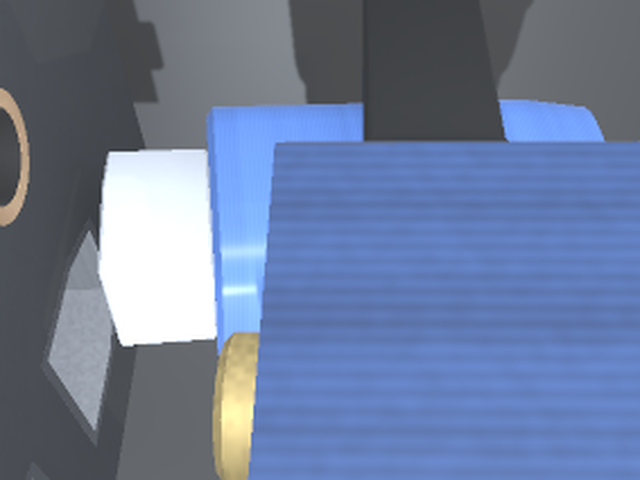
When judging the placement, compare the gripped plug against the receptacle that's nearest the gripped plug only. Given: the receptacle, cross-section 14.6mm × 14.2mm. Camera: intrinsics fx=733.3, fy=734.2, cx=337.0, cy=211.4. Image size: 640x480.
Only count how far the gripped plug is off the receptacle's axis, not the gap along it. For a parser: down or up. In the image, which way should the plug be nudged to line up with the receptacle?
down
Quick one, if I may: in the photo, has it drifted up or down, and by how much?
Up, 7.3 mm
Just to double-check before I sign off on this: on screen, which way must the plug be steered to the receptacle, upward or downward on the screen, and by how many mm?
Downward, 7.3 mm
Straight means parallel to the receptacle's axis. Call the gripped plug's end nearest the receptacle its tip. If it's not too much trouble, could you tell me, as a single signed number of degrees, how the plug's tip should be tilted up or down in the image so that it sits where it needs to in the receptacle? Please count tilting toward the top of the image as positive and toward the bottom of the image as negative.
+3°
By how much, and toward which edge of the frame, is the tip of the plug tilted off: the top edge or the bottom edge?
3° toward the bottom edge
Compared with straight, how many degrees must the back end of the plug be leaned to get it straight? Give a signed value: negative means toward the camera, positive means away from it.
-8°
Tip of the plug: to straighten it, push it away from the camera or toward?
Away
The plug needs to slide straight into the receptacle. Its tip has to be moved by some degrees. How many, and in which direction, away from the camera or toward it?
8 degrees, away from the camera.
